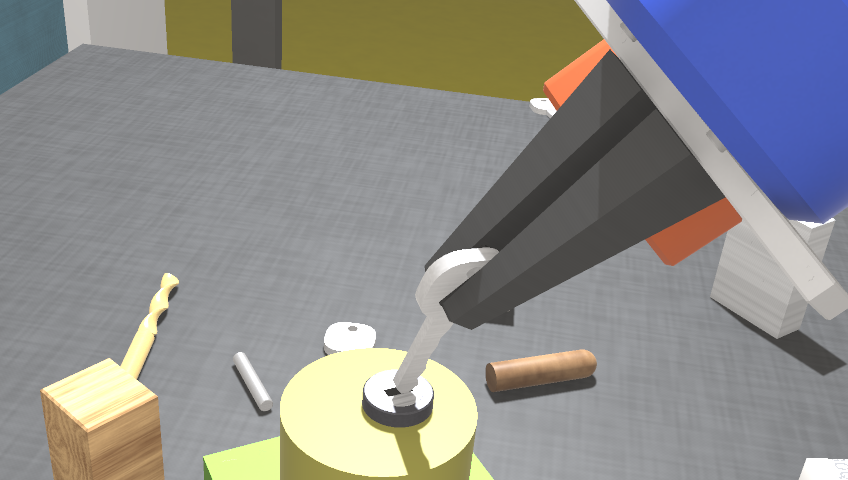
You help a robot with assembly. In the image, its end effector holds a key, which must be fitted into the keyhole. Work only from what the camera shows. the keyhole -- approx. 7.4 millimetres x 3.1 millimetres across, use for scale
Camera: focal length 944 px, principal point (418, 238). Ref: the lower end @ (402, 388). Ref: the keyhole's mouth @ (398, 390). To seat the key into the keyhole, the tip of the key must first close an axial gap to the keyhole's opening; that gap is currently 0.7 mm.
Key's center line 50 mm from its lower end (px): (470, 266)
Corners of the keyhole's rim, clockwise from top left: (383, 390), (408, 384), (413, 390), (388, 397)
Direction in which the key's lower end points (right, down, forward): [-0.32, 0.67, 0.67]
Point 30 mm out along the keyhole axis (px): (406, 295)
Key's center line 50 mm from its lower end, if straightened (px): (416, 222)
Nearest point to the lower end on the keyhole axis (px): (398, 388)
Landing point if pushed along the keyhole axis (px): (402, 390)
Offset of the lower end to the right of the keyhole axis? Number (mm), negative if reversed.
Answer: 1.1
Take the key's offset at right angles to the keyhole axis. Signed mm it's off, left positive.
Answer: -1.1 mm
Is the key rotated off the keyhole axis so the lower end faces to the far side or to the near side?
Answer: Far side
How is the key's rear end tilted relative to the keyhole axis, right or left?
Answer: Right
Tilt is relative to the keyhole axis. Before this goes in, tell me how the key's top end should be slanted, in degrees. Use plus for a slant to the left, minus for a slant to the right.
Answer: +15°
